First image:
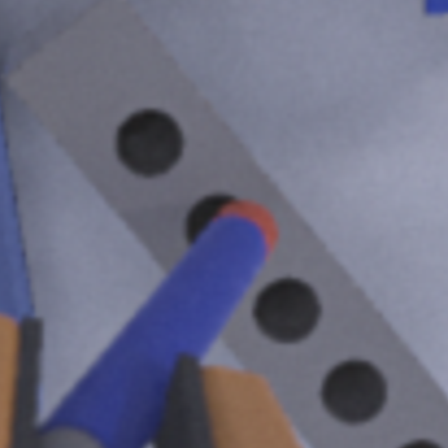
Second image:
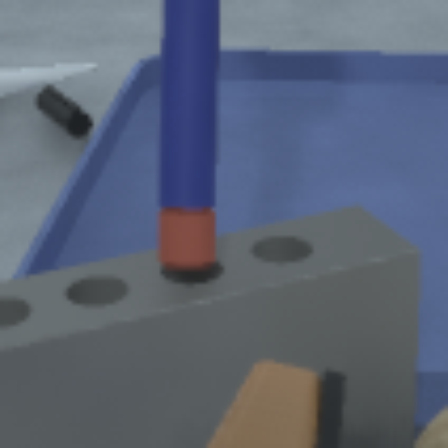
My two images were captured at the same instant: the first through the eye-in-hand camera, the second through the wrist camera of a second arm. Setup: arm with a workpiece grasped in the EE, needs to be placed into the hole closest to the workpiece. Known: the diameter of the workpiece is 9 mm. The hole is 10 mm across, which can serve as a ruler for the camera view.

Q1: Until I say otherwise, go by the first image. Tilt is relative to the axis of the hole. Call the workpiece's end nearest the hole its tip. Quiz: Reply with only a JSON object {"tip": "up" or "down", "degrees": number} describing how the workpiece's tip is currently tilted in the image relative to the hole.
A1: {"tip": "up", "degrees": 3}

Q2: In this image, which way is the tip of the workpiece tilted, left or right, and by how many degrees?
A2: Right, 20 degrees

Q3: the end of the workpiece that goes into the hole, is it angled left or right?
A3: right

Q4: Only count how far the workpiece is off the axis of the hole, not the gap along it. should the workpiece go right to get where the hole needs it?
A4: no

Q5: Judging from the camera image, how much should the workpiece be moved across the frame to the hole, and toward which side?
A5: 3.8 mm toward the left

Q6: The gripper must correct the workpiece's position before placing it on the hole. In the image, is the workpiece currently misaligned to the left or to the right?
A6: To the right
